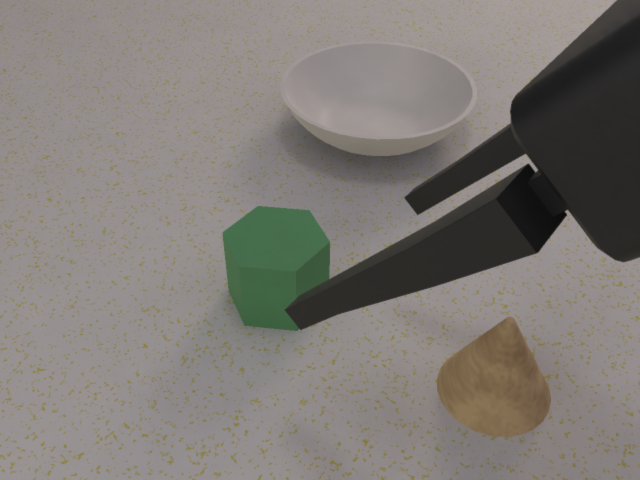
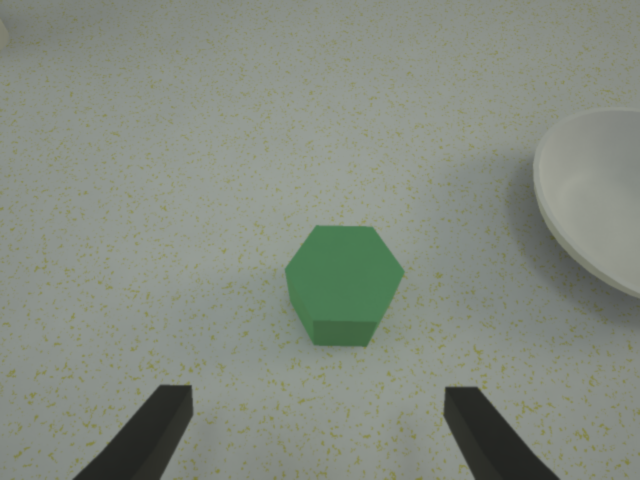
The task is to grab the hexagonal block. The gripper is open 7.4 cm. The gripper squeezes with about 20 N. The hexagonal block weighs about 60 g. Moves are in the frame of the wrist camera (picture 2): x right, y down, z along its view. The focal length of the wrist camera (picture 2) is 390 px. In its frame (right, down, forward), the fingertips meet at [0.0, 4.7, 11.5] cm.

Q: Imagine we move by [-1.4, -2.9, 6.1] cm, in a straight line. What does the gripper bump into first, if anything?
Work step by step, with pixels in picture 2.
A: Path of the gripper's tip: [318, 400] to [287, 280]
Height above the table: 6.7 cm to 2.8 cm
After 4.9 cm, a finger hits the hexagonal block at [385, 306].
Answer: The hexagonal block
